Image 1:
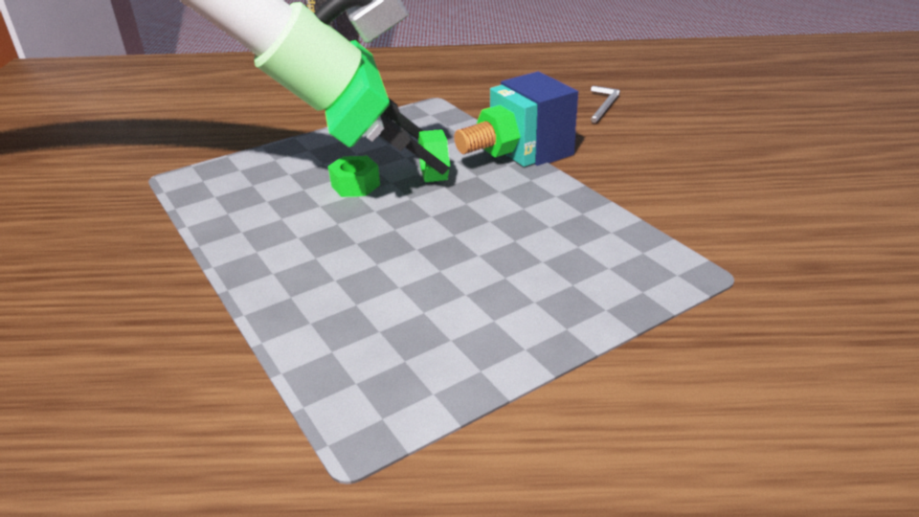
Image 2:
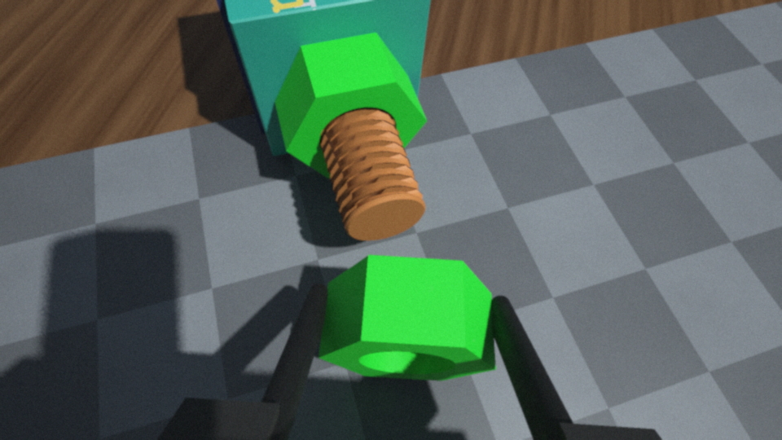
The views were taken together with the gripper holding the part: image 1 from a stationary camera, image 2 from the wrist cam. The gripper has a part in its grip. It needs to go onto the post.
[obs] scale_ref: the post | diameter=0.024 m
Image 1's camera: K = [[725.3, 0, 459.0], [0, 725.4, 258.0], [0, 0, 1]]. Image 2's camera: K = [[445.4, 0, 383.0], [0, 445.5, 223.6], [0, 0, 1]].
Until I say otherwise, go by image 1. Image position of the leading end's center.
[444, 155]
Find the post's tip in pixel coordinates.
[460, 142]
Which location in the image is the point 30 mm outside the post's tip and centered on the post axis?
[431, 151]
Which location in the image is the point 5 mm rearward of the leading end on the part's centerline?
[439, 155]
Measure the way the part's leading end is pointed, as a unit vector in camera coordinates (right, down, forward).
[0.98, -0.12, 0.18]
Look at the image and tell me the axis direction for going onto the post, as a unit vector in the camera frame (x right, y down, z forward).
[0.85, -0.32, 0.42]
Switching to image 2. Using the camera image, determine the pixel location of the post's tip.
[386, 221]
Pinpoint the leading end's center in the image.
[409, 287]
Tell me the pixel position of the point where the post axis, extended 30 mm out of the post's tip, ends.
[420, 325]
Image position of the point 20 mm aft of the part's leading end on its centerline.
[407, 362]
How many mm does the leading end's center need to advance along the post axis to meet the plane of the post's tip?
17.7 mm
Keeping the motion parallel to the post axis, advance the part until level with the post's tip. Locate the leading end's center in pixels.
[391, 231]
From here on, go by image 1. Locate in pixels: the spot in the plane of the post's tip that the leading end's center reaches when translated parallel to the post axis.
[461, 149]
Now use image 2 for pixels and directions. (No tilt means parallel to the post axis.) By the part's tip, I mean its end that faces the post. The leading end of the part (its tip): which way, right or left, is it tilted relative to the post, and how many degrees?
Right, 19°
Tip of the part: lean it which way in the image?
Left
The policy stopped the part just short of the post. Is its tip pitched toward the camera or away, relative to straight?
Its tip is pitched away from the camera.
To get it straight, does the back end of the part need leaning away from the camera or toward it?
Away from the camera
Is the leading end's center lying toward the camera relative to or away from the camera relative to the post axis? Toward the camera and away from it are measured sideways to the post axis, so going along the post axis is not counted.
away
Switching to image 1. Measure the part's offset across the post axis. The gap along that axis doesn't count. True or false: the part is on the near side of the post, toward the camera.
False
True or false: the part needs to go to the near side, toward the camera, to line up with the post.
True
